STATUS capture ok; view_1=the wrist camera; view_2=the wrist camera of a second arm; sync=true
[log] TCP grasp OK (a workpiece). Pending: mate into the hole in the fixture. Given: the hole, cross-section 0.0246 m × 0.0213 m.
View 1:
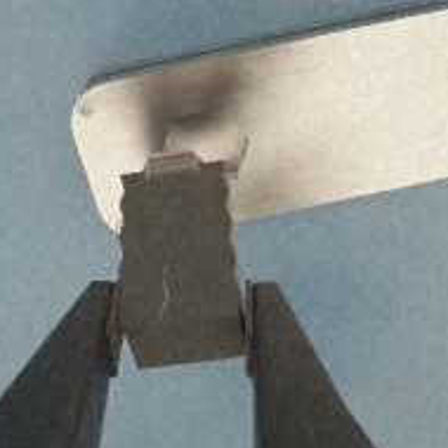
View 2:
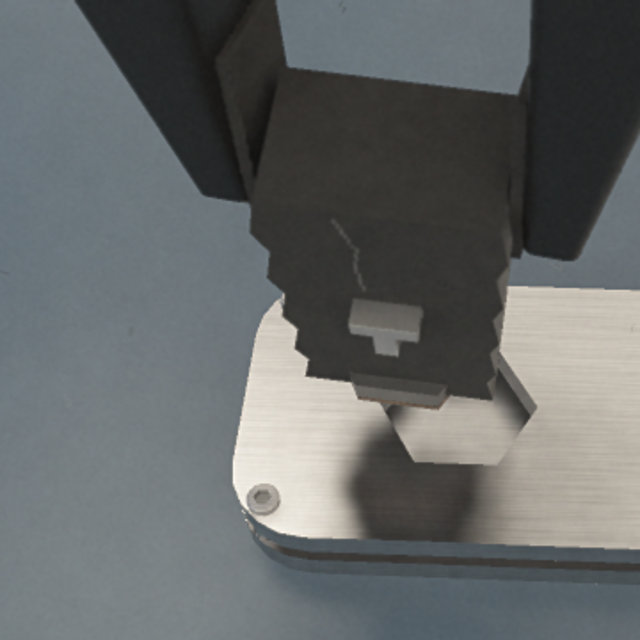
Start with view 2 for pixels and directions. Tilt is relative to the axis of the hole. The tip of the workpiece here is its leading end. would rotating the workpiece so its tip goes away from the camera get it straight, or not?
no
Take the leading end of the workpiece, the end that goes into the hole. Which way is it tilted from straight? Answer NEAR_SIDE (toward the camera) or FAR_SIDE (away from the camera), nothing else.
FAR_SIDE
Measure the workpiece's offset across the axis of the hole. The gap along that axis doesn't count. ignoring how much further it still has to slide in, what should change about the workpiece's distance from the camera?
make it closer
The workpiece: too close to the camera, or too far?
Too far
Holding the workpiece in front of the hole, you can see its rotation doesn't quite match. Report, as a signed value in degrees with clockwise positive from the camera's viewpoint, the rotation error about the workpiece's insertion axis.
+5.5 degrees
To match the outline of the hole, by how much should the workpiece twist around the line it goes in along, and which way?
Anticlockwise, 5.5°.
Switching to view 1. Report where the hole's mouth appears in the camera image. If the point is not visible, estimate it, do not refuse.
(205, 149)
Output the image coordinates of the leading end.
(176, 171)
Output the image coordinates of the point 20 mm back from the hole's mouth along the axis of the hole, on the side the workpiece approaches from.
(204, 185)
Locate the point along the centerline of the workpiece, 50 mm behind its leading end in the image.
(185, 330)
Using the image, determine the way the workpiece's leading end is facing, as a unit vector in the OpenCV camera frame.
[-0.09, -0.66, 0.75]
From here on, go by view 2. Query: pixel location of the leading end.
(410, 352)
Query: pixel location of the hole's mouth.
(458, 404)
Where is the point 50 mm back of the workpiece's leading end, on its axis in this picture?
(390, 166)
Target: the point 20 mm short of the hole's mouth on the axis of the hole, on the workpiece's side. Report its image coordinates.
(459, 322)
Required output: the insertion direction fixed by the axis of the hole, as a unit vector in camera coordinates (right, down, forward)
[-0.02, 0.55, 0.83]
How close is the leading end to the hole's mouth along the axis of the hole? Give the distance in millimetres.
11 mm
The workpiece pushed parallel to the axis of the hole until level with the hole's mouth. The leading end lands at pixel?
(412, 396)
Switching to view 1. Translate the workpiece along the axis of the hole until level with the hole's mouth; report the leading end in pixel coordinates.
(177, 151)
